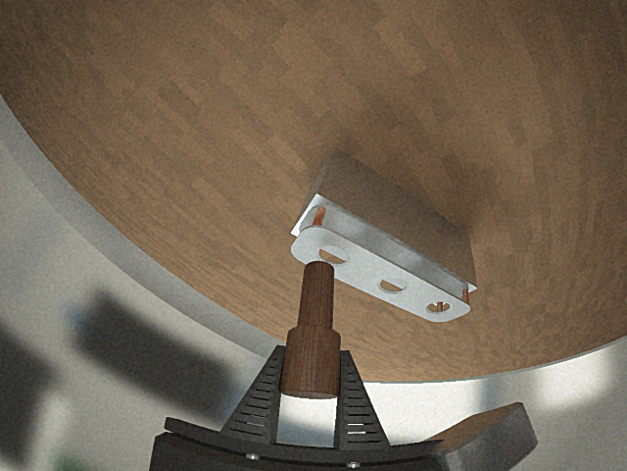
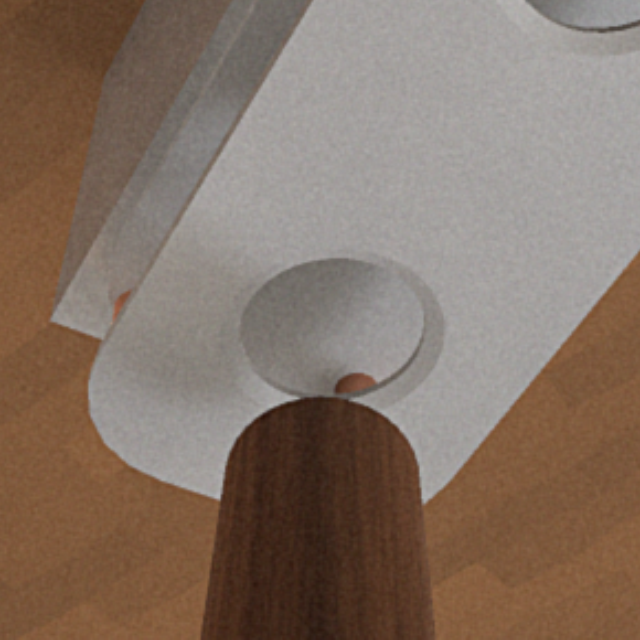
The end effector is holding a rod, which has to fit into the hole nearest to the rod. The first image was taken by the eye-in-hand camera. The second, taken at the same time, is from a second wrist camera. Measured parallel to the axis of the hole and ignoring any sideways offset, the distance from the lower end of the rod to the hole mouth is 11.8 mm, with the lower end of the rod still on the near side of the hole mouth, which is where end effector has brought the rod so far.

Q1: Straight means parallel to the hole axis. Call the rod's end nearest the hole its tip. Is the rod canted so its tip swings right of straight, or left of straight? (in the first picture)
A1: Left

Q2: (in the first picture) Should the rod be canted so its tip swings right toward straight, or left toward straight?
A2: Right
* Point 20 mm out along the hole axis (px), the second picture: (349, 518)

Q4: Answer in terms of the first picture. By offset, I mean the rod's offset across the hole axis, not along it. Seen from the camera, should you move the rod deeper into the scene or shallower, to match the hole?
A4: Deeper

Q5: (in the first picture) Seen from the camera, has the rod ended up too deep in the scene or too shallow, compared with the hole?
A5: Too shallow
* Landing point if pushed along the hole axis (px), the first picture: (324, 253)
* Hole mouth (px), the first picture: (332, 256)
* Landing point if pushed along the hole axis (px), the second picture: (315, 380)
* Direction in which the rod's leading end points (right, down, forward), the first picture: [0.07, -0.71, 0.70]

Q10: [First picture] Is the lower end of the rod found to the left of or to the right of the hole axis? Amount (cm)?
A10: Left, 0.5 cm

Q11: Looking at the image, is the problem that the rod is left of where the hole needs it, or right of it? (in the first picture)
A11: It's left of it.
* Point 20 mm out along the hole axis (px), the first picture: (324, 286)
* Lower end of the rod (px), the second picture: (322, 481)
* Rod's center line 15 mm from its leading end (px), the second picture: (319, 615)
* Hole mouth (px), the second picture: (333, 338)
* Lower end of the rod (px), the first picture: (319, 270)
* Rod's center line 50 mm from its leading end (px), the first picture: (312, 359)

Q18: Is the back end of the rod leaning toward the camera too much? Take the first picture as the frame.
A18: Yes

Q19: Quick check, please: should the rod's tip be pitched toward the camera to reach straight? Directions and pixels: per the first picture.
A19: Yes
